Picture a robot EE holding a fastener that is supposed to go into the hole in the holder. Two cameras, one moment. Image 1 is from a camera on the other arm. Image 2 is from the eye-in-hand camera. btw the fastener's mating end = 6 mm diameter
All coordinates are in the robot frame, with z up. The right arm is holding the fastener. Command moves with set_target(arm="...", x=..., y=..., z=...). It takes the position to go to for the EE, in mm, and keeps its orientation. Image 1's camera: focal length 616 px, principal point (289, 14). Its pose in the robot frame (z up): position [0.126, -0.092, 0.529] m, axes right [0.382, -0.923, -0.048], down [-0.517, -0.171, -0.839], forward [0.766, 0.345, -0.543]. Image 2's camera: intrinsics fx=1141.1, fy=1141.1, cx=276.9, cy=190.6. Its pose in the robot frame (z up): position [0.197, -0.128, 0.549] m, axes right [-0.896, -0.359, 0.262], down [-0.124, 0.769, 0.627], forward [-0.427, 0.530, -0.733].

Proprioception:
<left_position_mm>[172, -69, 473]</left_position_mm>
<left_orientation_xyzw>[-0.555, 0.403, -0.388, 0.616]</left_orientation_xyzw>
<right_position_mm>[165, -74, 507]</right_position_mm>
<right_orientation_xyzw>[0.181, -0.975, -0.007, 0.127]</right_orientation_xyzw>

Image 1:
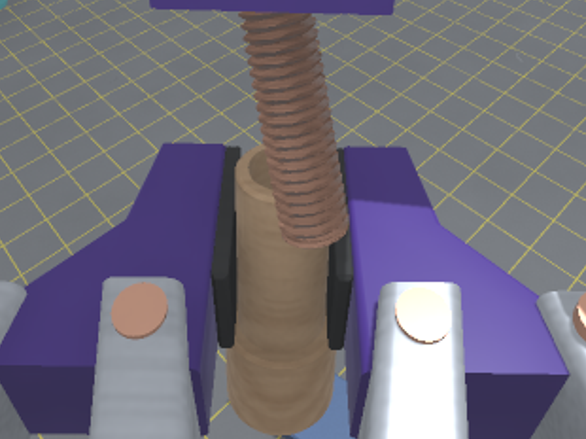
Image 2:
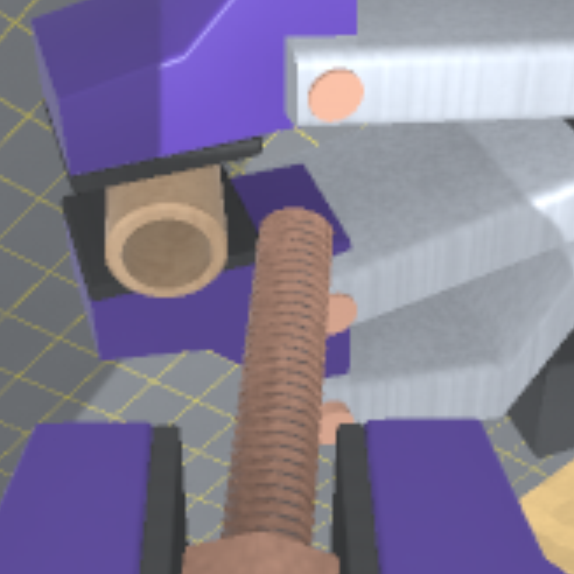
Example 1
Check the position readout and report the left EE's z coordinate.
473
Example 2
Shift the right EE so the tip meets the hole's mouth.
set_target(arm="right", x=173, y=-68, z=504)
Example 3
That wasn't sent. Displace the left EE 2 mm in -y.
set_target(arm="left", x=172, y=-71, z=473)
